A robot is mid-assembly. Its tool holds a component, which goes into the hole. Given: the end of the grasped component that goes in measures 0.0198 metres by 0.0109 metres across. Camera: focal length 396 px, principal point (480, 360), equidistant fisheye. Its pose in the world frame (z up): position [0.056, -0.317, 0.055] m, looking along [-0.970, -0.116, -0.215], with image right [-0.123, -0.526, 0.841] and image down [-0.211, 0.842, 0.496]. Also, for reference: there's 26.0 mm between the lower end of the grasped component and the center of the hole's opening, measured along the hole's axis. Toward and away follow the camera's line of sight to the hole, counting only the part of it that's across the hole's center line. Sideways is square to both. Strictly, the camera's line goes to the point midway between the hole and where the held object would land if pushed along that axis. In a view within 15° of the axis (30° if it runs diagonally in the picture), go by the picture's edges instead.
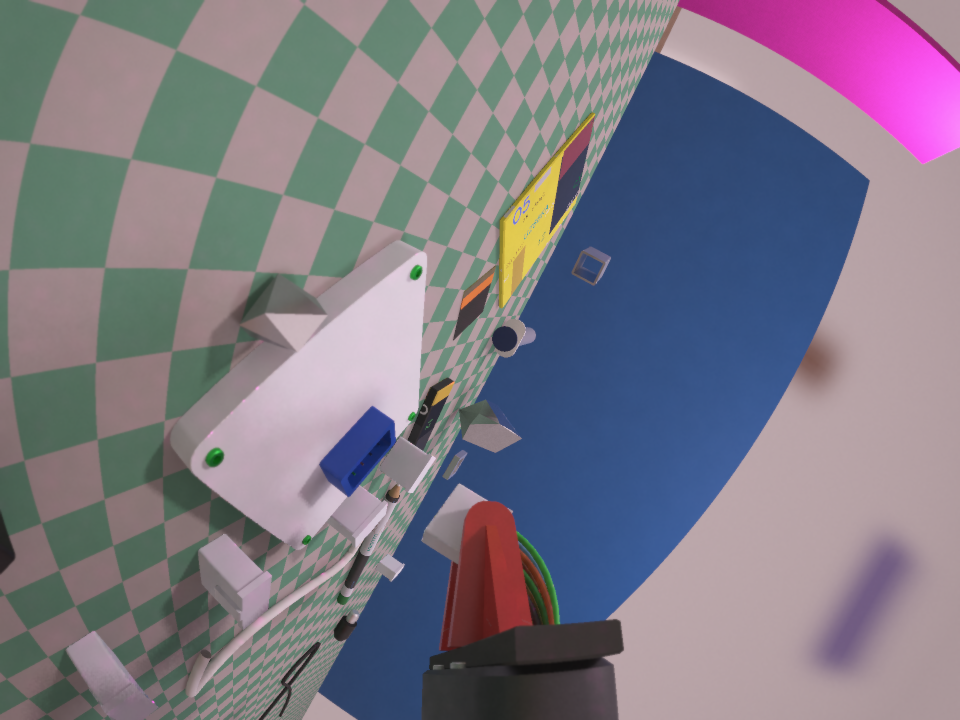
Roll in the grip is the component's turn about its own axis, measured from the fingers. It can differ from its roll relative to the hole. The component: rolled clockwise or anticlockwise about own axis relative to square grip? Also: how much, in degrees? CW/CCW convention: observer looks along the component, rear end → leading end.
0°

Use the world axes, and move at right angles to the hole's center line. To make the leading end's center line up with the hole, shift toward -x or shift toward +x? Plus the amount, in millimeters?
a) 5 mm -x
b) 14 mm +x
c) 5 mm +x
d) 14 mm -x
c

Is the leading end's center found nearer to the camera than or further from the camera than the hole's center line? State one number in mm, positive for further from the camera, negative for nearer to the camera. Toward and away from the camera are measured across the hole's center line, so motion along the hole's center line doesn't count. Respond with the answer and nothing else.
6

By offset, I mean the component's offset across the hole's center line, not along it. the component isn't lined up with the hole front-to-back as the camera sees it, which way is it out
back, away from the camera

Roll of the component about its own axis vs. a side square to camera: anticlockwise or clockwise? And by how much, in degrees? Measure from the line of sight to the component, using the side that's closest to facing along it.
Clockwise, 24°

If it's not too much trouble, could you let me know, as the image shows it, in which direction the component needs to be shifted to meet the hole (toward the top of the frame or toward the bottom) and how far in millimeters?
Toward the top of the frame, 1 mm

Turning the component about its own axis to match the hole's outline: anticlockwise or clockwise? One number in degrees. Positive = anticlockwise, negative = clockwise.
9

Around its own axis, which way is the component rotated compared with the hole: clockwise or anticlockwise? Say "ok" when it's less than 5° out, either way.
Clockwise

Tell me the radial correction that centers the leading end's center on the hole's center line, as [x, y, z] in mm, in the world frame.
[5.2, -2.3, 0.0]

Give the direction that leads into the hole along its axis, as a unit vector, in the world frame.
[0.00, 0.00, -1.00]
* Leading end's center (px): (440, 512)
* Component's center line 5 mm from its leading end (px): (453, 520)
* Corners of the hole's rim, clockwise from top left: (389, 428), (391, 444), (352, 490), (347, 477)
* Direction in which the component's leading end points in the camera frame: [-0.85, -0.48, 0.21]
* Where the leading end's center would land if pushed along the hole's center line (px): (373, 465)
